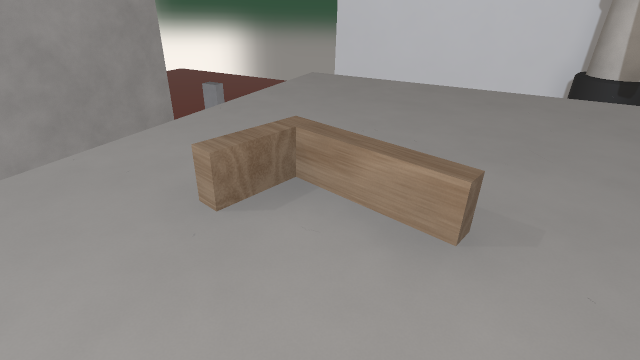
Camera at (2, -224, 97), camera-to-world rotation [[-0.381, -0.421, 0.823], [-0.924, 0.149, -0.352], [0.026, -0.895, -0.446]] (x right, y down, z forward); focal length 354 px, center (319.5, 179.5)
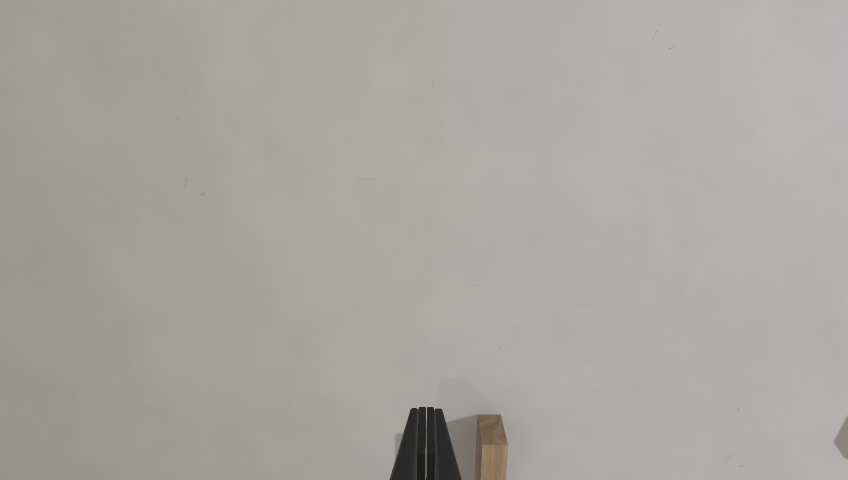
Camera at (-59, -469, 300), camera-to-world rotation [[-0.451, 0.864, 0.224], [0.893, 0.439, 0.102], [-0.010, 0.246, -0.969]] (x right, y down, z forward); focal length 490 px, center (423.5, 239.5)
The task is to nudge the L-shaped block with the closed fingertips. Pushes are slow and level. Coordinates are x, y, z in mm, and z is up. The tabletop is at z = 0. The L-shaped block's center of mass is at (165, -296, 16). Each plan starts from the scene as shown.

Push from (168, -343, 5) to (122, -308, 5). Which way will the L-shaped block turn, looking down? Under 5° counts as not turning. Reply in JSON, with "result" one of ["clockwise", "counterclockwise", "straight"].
{"result": "clockwise"}

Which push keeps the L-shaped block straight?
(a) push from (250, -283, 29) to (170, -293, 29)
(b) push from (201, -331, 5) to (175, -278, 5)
(a)

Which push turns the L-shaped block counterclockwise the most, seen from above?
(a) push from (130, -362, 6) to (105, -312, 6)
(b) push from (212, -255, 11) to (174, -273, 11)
(b)

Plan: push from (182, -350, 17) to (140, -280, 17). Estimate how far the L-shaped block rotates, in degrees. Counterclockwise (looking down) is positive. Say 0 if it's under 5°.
-26

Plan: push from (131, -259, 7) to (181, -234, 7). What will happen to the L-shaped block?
It slides, and turns clockwise by about 15° (seen from above).

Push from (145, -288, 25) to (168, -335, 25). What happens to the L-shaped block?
It slides, and turns counterclockwise by about 20° (seen from above).

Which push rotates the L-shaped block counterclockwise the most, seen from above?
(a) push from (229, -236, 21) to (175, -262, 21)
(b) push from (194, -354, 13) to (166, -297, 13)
(a)

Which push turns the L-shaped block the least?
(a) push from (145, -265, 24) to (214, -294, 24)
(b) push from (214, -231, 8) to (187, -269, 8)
(b)

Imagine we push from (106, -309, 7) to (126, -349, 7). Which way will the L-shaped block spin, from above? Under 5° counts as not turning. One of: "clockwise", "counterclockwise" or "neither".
counterclockwise

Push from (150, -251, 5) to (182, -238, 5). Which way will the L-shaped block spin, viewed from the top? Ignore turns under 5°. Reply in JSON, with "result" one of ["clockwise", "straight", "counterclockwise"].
{"result": "clockwise"}
